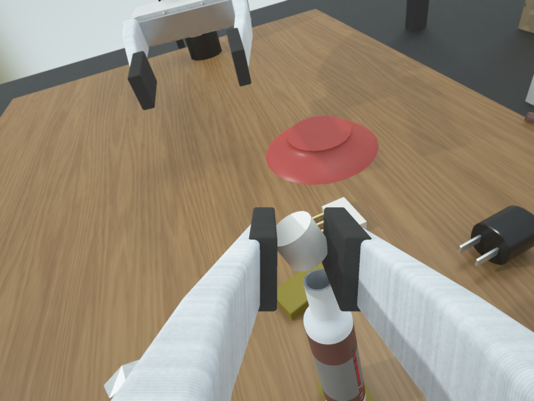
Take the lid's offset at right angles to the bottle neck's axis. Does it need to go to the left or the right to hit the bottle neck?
right
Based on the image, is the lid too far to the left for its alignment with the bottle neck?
Yes
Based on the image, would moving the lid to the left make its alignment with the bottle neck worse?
Yes
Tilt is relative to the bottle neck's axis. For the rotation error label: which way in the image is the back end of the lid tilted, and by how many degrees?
Left, 19.8°
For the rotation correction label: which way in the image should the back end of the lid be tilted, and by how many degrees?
Right, 19.8°
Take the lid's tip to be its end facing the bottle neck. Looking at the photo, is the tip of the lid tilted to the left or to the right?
To the right.
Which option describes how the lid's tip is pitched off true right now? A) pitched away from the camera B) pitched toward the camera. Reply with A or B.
B
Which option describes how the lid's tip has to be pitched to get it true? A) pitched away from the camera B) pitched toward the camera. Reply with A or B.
A
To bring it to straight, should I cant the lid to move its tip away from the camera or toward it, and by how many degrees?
Tip away from the camera, 3.1°
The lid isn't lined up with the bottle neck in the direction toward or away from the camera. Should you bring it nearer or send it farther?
Nearer
